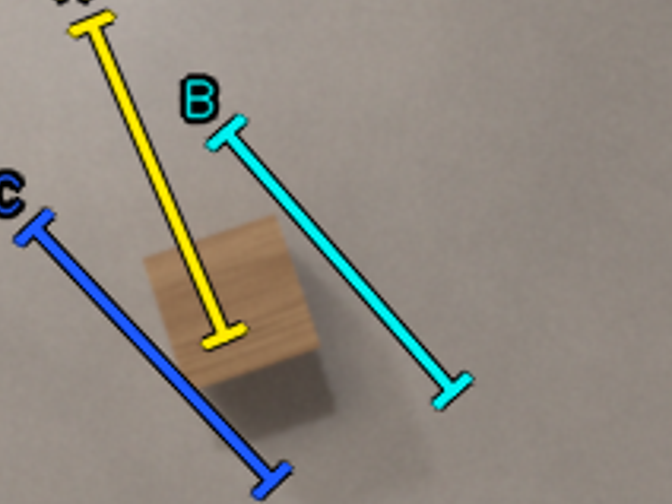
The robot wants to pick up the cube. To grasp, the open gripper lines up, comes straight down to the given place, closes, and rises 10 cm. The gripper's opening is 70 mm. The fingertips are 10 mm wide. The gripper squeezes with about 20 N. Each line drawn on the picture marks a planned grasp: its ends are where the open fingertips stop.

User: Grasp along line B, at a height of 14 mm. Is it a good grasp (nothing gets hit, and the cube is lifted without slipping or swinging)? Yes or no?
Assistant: No
